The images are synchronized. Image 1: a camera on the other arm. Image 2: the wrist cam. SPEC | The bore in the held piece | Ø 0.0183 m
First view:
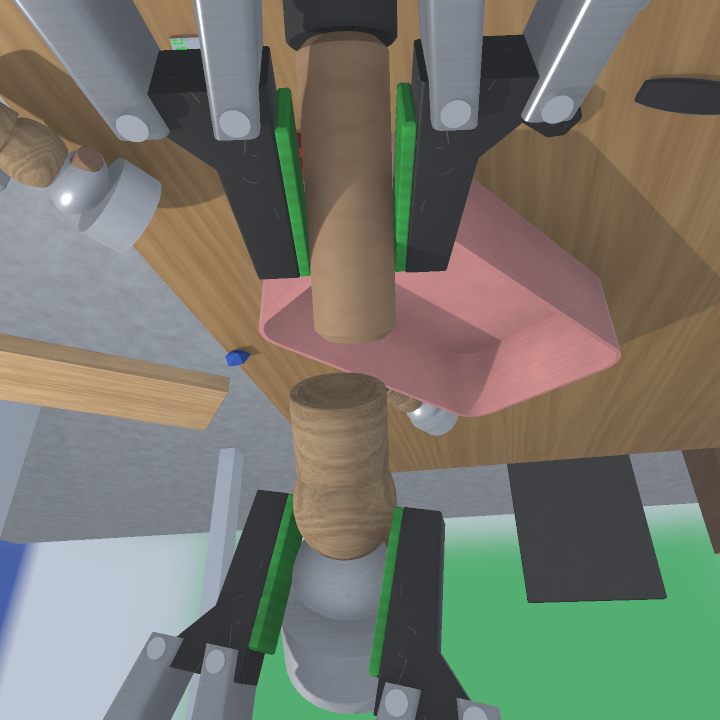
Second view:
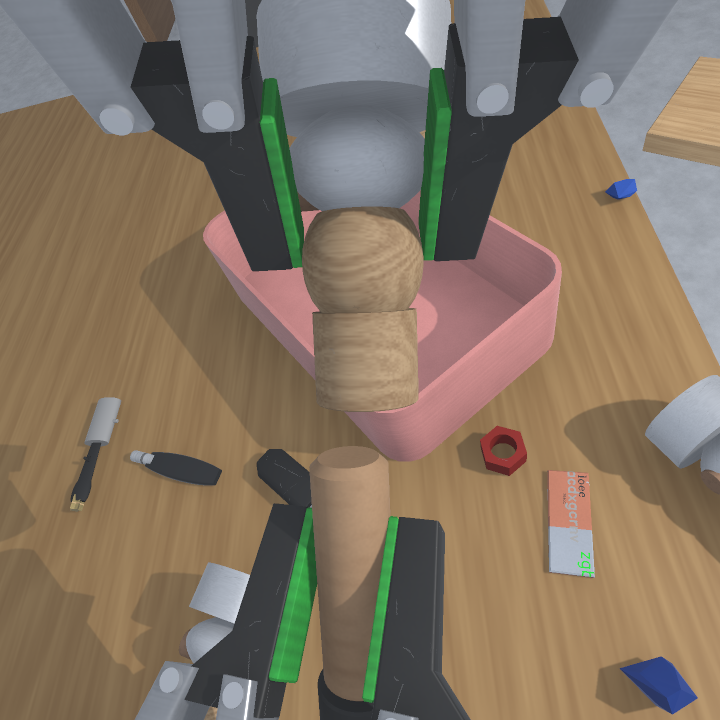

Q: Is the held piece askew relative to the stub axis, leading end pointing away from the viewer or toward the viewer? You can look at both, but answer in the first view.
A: Toward

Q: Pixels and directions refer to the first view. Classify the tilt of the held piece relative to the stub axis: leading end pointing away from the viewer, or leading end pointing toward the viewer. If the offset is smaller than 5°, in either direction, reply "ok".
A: ok

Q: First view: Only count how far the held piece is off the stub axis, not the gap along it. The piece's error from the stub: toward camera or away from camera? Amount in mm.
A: Away from camera, 2 mm.
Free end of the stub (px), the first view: [355, 335]
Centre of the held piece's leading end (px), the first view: [337, 389]
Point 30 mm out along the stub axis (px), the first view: [361, 458]
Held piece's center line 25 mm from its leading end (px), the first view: [343, 483]
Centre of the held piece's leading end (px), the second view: [367, 400]
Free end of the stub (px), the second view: [348, 456]
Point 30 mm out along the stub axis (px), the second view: [341, 324]
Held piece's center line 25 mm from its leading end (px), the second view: [363, 286]
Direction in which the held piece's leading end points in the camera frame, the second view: [0.04, 0.99, 0.13]
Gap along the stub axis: 13 mm
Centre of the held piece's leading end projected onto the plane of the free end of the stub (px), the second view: [370, 455]
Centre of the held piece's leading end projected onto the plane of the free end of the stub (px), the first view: [334, 334]

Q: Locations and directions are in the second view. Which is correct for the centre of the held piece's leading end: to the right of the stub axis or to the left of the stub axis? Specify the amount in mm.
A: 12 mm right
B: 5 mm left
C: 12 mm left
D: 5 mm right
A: D

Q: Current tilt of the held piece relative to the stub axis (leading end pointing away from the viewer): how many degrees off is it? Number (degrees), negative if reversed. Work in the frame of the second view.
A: -2.8

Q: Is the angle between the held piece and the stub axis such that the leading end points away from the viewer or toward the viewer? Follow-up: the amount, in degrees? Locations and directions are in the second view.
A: Toward, 2.8°
